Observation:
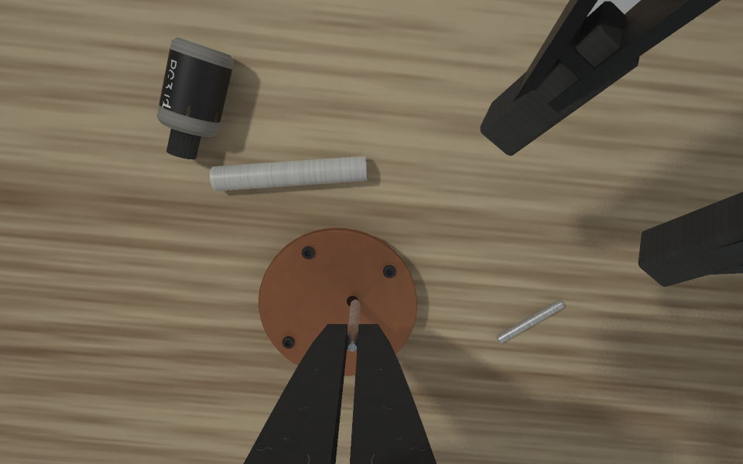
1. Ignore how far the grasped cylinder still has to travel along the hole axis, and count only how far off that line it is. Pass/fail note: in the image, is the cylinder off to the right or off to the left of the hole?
Off to the right
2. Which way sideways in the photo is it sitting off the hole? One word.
right
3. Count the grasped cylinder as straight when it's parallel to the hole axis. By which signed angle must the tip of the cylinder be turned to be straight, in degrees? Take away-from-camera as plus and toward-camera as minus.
+3°
